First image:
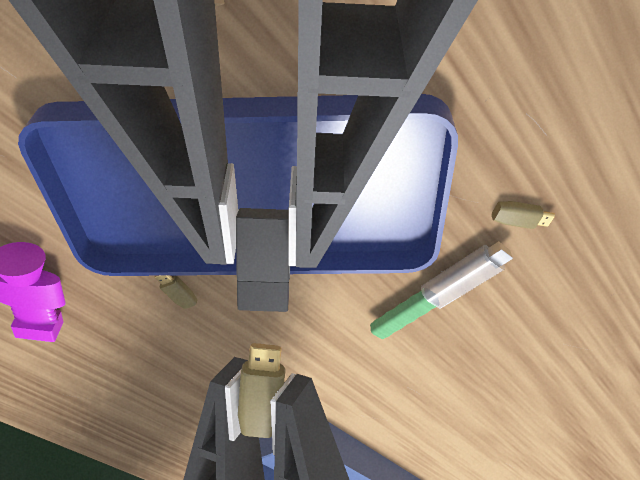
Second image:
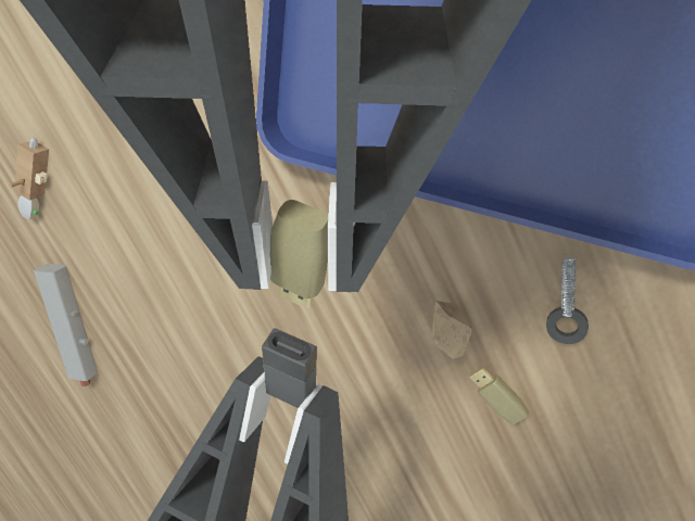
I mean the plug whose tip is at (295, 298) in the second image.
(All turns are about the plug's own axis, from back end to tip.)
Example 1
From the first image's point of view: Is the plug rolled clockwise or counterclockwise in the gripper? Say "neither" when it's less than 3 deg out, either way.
counterclockwise

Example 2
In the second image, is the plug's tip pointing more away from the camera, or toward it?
away

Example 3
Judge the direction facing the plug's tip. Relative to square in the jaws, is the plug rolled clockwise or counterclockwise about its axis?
counterclockwise
